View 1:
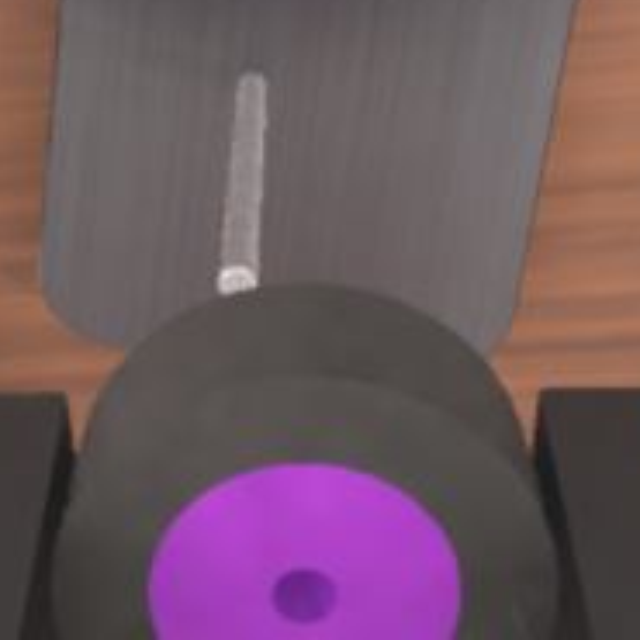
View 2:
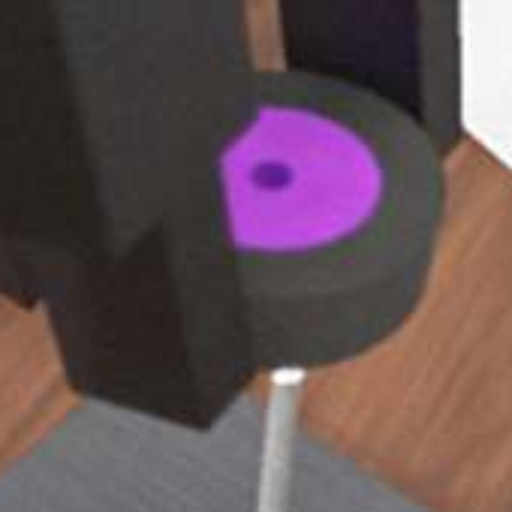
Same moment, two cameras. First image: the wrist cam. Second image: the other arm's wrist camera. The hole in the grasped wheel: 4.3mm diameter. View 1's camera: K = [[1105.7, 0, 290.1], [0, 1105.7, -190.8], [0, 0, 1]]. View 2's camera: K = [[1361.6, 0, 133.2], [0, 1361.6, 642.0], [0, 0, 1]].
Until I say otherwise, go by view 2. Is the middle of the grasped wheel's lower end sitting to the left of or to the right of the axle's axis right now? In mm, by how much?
4 mm left
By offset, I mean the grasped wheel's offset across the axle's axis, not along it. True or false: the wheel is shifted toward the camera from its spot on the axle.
True
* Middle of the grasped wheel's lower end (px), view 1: (303, 472)
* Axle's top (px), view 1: (237, 286)
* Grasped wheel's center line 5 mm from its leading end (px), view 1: (303, 531)
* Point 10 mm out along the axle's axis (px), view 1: (231, 366)
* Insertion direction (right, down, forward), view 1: [0.00, -0.22, 0.97]
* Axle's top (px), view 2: (288, 369)
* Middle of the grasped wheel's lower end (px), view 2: (263, 259)
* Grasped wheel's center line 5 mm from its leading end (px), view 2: (267, 218)
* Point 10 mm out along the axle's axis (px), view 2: (296, 301)
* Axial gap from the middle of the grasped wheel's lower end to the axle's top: 19 mm
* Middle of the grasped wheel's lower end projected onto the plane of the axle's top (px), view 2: (251, 395)
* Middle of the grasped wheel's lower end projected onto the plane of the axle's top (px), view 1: (300, 299)
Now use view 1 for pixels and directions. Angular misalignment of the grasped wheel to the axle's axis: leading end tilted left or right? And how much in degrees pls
0.2° right
